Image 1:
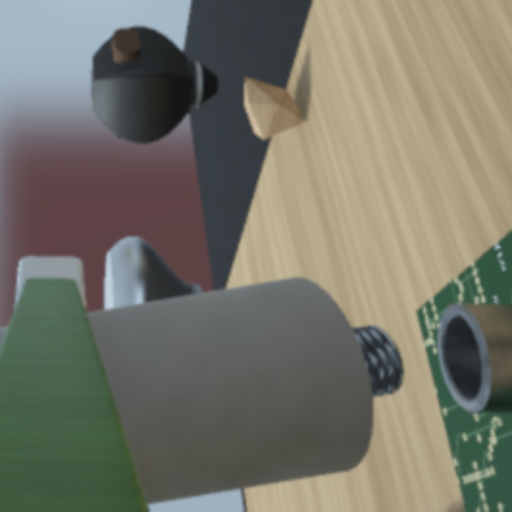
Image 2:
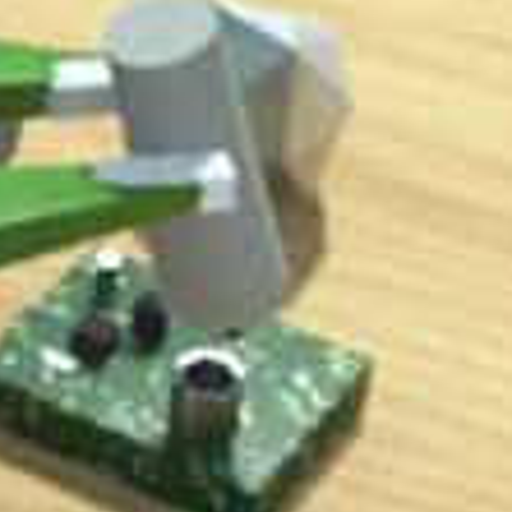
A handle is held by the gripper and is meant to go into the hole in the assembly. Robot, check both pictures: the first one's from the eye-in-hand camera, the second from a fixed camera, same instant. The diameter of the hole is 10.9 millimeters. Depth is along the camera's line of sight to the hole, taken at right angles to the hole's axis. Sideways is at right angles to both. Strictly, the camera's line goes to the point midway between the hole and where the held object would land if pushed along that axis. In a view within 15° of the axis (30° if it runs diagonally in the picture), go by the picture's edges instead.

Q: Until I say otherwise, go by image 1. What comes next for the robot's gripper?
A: Swing the handle's back end 8 degrees toward the top of the picture and 14 degrees to the far side, pivoting on its tip. Shift the handle 6.5 mm to the near side. Then slide it straight in.
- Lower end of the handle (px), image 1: [382, 358]
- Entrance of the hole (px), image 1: [460, 356]
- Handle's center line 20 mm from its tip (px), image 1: [262, 379]
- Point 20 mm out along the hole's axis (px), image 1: [317, 354]
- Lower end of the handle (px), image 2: [233, 327]
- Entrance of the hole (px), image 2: [209, 374]
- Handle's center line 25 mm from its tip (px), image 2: [210, 235]
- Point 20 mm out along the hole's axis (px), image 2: [218, 295]
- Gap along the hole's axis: 8.5 mm
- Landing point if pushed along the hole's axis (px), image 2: [229, 360]
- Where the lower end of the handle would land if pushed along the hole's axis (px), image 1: [440, 359]
